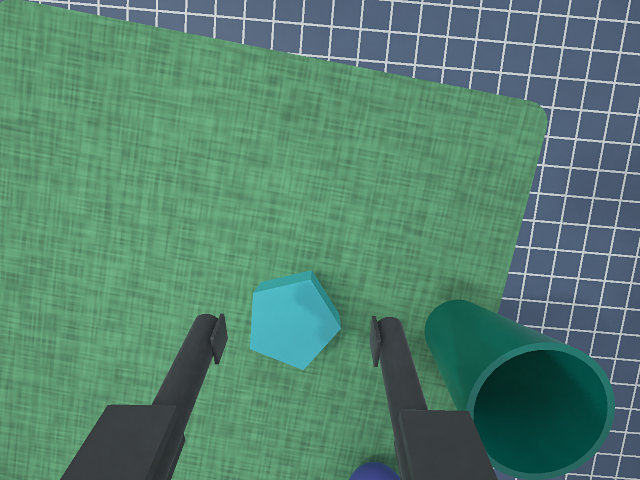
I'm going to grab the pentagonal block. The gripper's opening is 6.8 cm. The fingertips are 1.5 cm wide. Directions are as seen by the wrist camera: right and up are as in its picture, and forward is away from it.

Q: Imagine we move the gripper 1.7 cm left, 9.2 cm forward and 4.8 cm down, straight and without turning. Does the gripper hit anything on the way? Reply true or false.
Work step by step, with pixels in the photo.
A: Path of the gripper's tip: [298, 327] to [283, 359]
Height above the table: 10.0 cm to 1.5 cm
Nothing is in the way.
Answer: false

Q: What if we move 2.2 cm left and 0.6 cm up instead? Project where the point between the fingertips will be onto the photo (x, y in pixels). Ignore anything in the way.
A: [252, 315]

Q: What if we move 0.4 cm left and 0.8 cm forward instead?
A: [290, 322]

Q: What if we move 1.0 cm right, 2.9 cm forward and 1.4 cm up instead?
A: [320, 289]

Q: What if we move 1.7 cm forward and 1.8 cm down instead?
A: [301, 352]

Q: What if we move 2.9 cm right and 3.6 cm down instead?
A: [360, 403]

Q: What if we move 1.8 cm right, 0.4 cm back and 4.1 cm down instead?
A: [336, 418]

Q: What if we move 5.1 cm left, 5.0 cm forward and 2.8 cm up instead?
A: [221, 261]

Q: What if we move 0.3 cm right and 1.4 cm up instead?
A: [305, 297]
